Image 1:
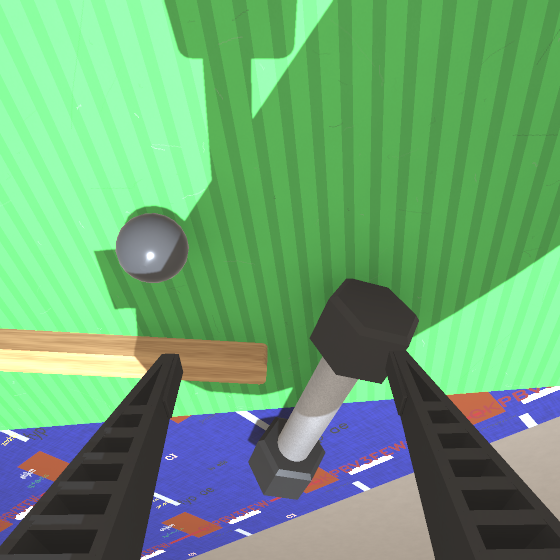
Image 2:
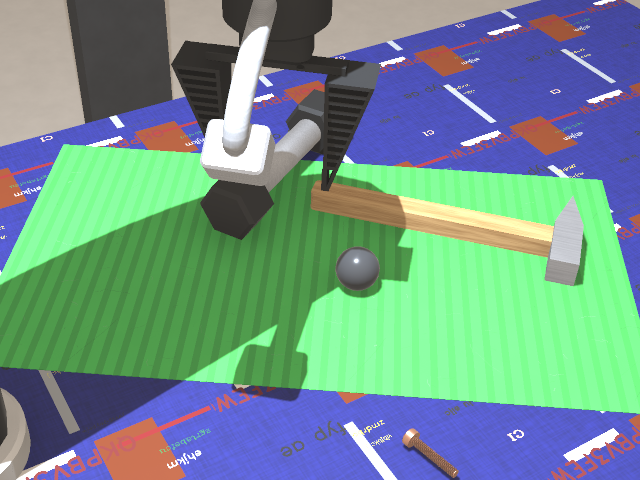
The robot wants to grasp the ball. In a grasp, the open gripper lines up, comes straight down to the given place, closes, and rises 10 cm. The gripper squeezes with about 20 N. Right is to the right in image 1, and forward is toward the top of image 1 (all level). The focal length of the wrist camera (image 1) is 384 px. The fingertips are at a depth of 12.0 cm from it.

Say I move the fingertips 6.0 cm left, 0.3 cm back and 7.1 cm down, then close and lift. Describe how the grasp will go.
It's held firmly, and lifts cleanly.

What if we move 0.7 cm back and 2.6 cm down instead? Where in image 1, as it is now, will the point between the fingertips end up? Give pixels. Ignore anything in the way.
(283, 321)

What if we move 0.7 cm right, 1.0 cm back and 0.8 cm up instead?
(307, 404)

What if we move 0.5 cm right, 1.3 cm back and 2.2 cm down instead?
(296, 339)

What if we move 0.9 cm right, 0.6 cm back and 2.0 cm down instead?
(307, 330)

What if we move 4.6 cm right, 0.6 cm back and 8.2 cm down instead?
(374, 241)

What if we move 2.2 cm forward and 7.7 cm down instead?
(282, 191)

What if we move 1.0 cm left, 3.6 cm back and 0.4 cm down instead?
(256, 418)

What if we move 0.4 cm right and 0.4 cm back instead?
(296, 369)
